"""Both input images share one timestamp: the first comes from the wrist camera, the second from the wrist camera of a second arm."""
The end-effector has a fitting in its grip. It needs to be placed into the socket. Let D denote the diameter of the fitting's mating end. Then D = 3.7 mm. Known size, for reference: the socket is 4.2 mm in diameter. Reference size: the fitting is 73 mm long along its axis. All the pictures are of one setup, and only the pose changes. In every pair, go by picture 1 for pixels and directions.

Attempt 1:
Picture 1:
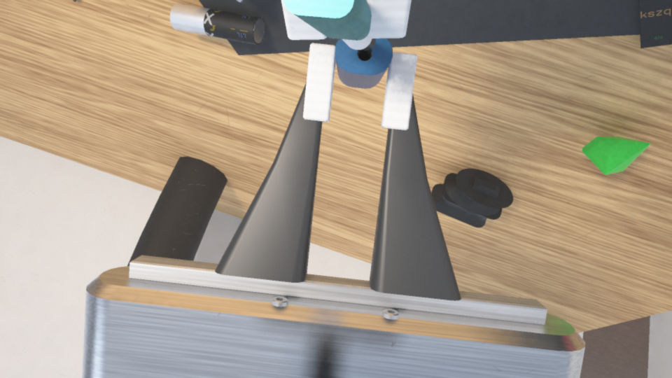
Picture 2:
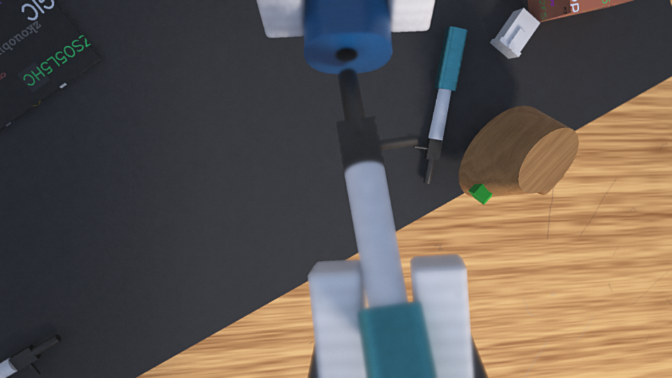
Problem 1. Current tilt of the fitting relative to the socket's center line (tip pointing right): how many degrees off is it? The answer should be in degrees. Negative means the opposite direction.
7

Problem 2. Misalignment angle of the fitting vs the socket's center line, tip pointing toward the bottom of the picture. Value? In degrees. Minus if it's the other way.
-5

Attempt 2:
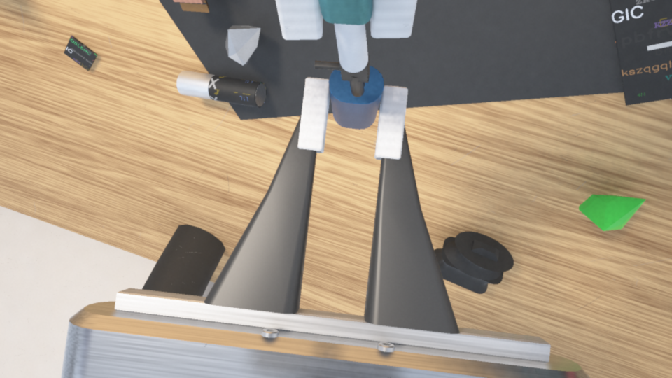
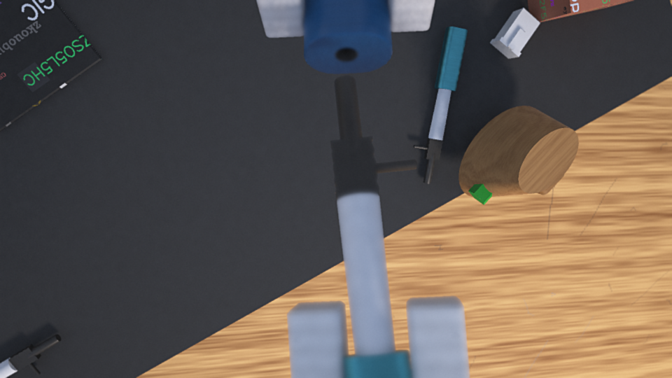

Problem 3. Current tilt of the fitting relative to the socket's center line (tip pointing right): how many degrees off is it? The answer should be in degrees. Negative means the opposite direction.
4

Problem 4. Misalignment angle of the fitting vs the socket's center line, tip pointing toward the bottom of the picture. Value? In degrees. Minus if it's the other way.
5
